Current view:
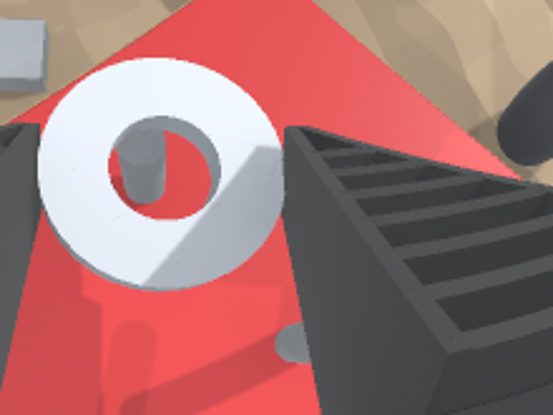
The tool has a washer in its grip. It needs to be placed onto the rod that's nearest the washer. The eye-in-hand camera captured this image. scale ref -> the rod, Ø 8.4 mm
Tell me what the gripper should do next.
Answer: Swing the washer's top 9 deg left, pivoting on its bottom. Move the washer 0.83 cm farther from the camera. Then guide it straight on.
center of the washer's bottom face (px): [158, 178]
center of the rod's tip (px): [140, 142]
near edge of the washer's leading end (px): [166, 291]
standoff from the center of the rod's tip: 0.62 cm
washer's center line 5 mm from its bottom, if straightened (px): [158, 169]
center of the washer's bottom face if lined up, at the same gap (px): [139, 130]
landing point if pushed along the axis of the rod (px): [158, 187]
